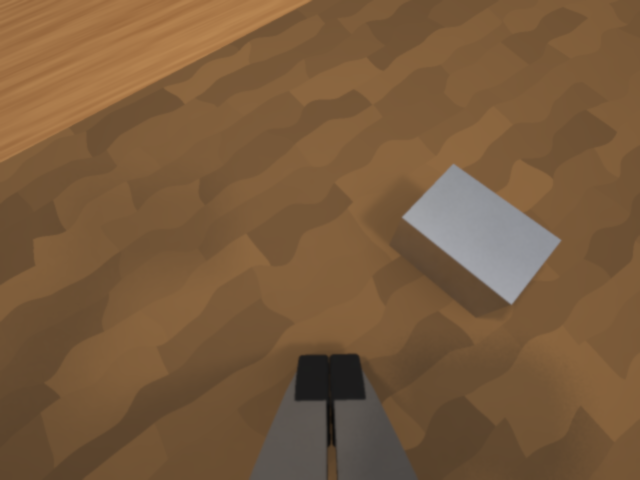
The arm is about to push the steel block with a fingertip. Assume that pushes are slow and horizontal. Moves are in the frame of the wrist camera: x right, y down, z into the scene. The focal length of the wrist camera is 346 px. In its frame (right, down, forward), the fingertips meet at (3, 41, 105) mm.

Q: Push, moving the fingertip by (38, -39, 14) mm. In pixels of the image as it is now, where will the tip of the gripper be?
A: (437, 245)

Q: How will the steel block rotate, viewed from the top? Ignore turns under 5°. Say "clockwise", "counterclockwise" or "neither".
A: clockwise

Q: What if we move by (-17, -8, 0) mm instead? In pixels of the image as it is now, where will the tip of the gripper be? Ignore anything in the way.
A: (274, 348)

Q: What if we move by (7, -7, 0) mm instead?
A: (353, 351)
